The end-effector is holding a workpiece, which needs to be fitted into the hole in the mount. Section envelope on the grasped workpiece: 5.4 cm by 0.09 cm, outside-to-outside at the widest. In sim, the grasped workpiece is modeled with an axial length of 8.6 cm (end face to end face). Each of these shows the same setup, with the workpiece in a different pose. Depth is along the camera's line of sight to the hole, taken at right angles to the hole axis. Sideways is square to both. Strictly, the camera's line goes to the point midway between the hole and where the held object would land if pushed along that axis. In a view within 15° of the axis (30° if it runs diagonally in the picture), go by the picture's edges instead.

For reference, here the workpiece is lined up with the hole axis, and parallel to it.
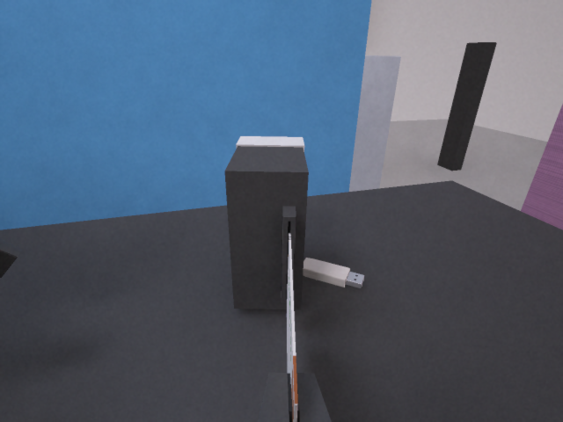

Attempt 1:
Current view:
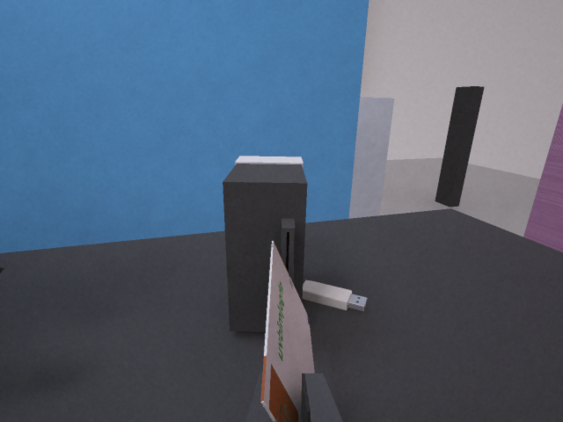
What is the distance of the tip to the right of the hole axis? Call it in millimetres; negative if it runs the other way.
2.3
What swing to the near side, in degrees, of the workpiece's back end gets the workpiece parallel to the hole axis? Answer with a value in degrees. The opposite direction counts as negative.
4.2
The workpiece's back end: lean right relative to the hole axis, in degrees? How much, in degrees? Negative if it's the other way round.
-0.3
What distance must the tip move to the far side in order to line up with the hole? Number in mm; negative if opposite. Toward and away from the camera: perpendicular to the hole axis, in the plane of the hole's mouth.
-0.7
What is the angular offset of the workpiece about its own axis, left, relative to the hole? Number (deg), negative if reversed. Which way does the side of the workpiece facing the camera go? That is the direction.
22.4
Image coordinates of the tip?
(291, 281)
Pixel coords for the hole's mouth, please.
(286, 278)

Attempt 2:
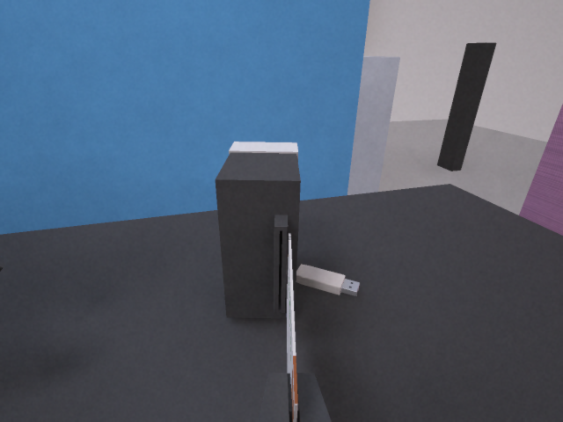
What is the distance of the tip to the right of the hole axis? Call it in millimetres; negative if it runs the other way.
4.5
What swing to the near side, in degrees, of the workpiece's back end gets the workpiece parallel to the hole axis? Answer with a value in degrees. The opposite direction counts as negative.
0.0
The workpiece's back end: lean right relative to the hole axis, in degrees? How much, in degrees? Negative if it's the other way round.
0.0
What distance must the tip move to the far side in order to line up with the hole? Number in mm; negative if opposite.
3.0
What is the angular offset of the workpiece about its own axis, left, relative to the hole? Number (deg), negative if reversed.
0.0
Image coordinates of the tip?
(288, 276)
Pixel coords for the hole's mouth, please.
(280, 272)

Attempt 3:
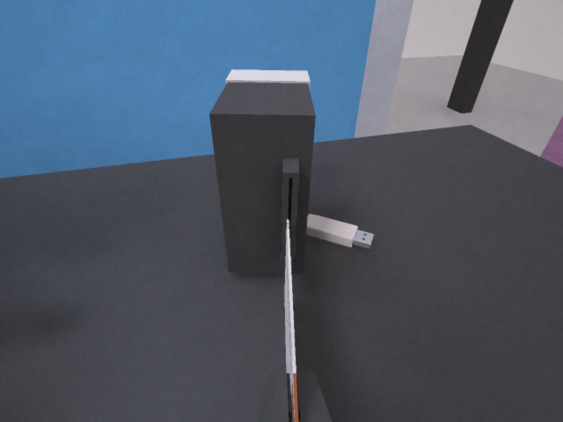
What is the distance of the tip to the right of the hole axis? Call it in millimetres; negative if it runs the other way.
-1.6
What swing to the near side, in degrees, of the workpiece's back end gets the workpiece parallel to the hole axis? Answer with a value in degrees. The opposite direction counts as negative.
0.0
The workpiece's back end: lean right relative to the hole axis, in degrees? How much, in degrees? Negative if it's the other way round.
1.1
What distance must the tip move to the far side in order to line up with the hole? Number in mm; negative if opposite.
-20.3
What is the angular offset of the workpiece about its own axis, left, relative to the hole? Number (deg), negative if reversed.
0.0
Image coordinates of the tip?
(286, 260)
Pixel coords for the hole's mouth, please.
(289, 226)

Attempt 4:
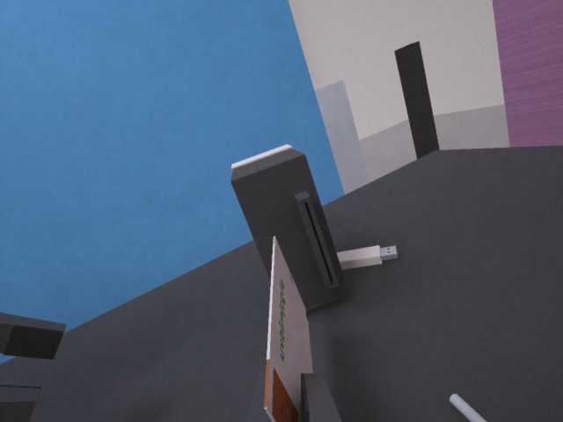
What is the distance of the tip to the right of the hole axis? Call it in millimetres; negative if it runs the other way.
-21.9
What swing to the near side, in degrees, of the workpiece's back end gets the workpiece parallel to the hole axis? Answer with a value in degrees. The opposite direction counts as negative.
7.0
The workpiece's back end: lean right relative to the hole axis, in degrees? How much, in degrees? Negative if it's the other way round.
-11.1
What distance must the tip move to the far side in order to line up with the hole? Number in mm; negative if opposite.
-3.0
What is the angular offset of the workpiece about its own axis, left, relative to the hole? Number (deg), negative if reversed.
0.9
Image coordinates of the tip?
(291, 276)
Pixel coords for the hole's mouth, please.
(319, 245)

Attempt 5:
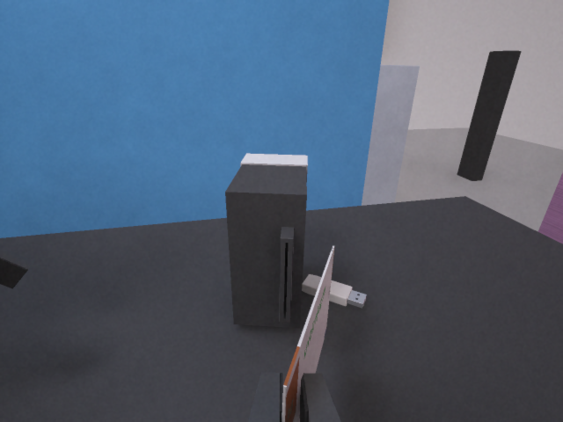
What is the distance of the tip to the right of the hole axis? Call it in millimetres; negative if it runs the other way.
24.3
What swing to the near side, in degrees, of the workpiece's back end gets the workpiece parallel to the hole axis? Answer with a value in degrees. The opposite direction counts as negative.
-5.5
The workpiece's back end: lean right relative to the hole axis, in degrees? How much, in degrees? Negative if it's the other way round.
-13.7
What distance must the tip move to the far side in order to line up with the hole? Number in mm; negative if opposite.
3.6
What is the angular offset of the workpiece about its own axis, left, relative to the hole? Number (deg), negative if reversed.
0.0
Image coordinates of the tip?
(329, 290)
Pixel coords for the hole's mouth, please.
(285, 283)

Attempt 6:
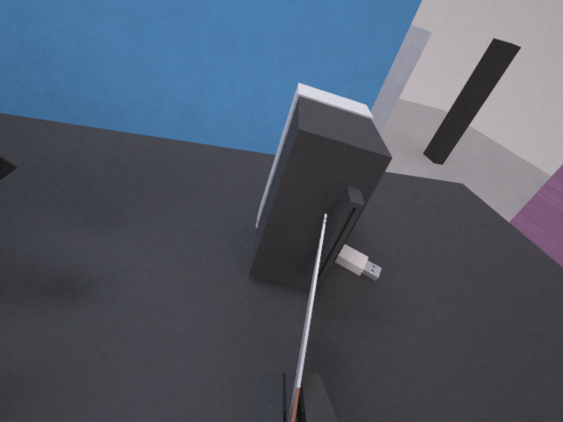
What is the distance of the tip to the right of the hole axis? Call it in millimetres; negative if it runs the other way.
-7.4
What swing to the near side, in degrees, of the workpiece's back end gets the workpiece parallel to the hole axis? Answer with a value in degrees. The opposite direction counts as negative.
6.3
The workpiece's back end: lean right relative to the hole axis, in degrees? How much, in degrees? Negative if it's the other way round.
-10.1
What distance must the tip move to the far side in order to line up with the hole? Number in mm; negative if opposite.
2.4
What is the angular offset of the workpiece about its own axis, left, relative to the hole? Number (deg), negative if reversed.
12.8
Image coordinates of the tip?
(318, 252)
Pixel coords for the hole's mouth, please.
(332, 249)

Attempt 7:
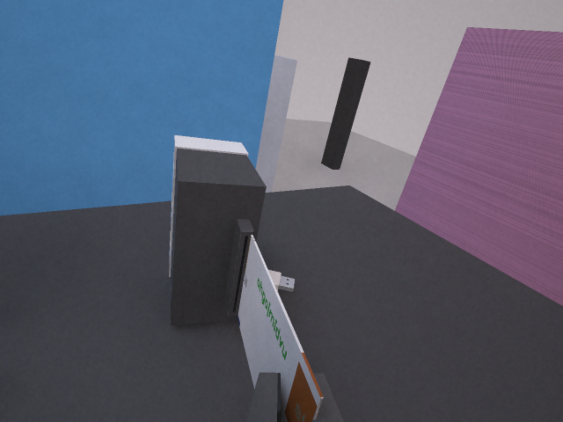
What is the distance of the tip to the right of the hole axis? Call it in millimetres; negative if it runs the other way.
2.1
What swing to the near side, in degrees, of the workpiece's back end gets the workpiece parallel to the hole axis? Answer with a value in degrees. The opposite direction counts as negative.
-2.6
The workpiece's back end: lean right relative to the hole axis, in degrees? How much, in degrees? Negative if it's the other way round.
0.6
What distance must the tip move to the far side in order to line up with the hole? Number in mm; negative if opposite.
6.1
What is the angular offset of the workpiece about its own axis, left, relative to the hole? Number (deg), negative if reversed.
0.0
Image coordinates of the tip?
(244, 279)
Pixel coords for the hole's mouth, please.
(239, 276)
